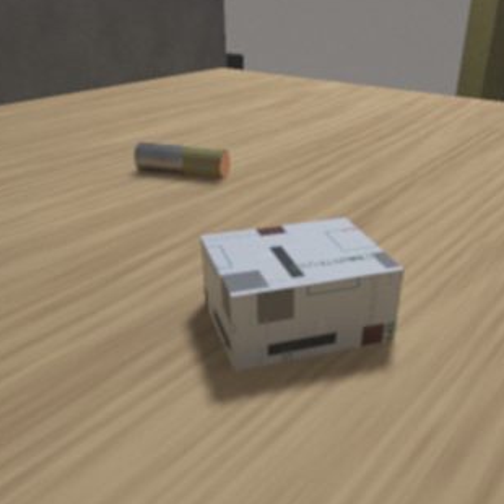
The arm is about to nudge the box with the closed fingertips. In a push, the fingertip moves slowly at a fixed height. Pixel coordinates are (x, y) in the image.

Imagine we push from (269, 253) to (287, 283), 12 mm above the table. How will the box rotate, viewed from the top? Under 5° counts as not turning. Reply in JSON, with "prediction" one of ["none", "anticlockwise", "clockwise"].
{"prediction": "none"}
